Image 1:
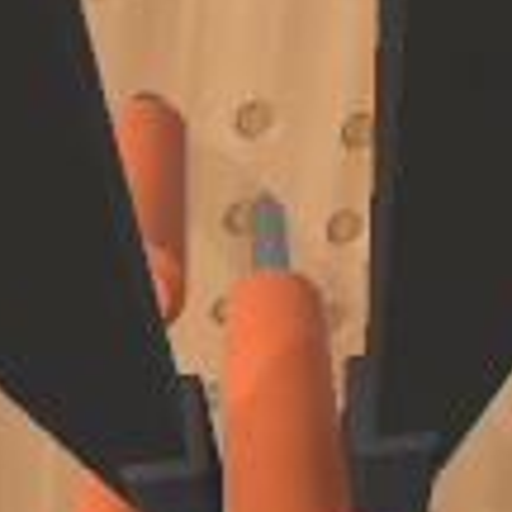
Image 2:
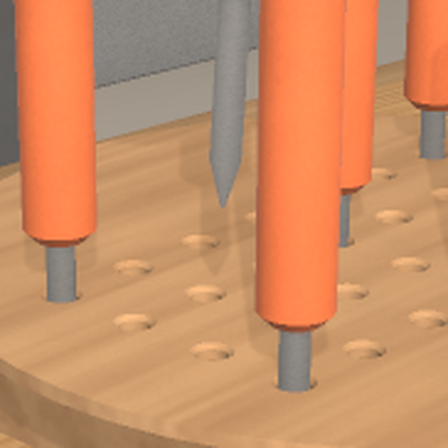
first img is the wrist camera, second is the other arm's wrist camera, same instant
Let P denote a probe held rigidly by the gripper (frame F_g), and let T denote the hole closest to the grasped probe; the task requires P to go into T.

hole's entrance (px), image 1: (257, 123)
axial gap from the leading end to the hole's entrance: 22.9 mm
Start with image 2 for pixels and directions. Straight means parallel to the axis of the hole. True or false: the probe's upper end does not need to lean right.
true
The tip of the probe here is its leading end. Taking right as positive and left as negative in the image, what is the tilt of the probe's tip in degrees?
-3°
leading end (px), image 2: (222, 206)
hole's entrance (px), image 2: (211, 351)
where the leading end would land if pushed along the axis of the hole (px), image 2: (221, 344)
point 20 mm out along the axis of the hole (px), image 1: (263, 166)
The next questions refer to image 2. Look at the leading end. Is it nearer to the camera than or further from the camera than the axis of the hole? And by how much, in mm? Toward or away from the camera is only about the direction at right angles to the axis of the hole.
further, 2.6 mm
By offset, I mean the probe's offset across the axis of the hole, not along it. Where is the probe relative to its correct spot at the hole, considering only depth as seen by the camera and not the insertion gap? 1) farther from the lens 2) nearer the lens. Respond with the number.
1
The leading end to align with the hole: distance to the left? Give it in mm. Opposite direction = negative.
1.5
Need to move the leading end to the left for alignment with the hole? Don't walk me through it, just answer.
yes
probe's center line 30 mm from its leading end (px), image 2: (234, 10)
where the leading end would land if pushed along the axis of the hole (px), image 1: (258, 140)
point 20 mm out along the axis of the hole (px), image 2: (212, 230)
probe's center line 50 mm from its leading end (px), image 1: (278, 380)
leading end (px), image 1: (265, 192)
